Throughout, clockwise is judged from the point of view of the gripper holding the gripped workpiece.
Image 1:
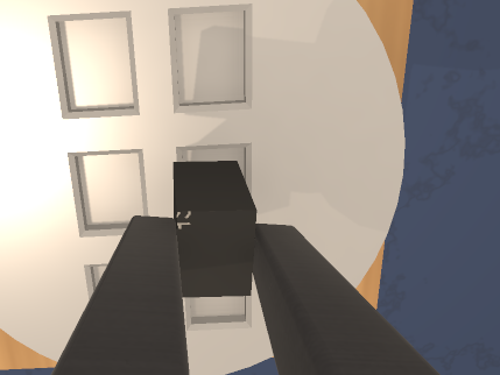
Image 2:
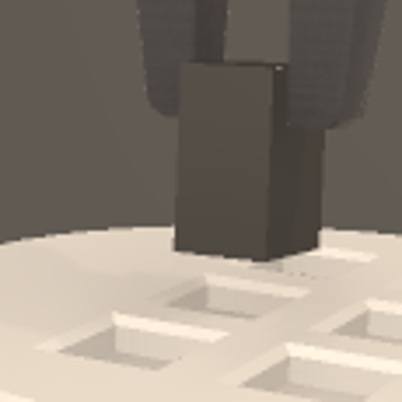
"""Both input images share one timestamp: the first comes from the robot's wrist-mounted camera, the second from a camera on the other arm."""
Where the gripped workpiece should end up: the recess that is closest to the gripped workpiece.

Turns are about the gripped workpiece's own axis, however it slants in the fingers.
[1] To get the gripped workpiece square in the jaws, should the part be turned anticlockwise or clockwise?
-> Clockwise
